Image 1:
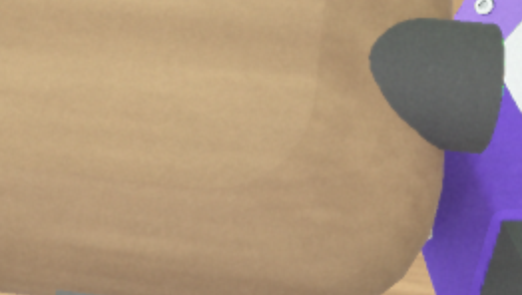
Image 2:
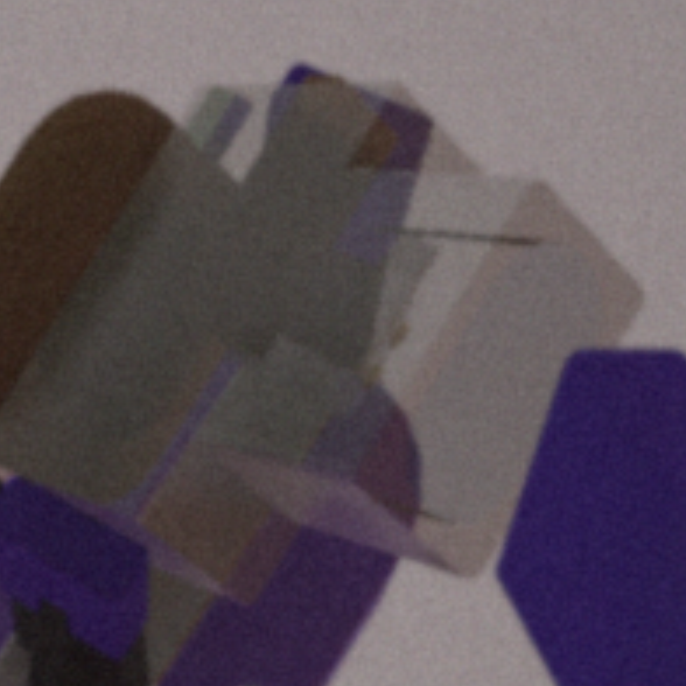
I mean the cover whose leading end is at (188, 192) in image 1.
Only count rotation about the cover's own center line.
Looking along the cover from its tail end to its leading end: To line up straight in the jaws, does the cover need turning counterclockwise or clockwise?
counterclockwise
